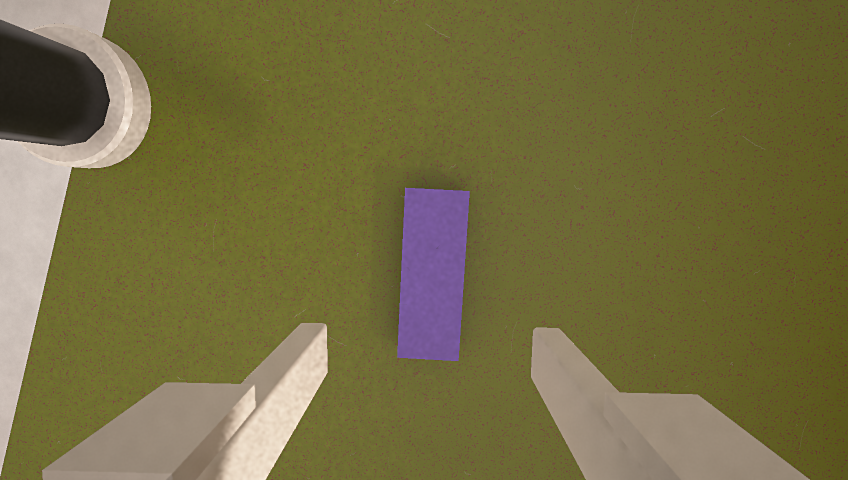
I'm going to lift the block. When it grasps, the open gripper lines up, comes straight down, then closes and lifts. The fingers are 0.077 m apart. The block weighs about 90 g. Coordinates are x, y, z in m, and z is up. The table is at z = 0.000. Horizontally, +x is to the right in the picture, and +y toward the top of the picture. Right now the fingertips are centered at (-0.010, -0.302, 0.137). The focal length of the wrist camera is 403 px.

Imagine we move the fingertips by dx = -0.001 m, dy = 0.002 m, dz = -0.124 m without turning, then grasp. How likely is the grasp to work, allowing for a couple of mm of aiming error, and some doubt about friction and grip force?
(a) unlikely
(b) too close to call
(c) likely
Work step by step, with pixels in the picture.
Open fingertips: (373, 276) and (485, 278)
Their height above the table: 0.013 m
Way in: clear.
The fingers overlap it by 0.008 m from their tips.
Width at the pads: 0.041 m
Once gripped, the pads press on it head-on.
Weight: about 90 g
Center of mass: (432, 273), 0.002 m horizontally from the middle of where it's gripped
The pads can hold that.
Answer: c

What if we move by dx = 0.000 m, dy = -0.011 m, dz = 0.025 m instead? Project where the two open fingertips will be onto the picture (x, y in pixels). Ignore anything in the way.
(308, 412) and (549, 417)

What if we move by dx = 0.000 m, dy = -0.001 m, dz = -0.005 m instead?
(330, 346) and (528, 351)
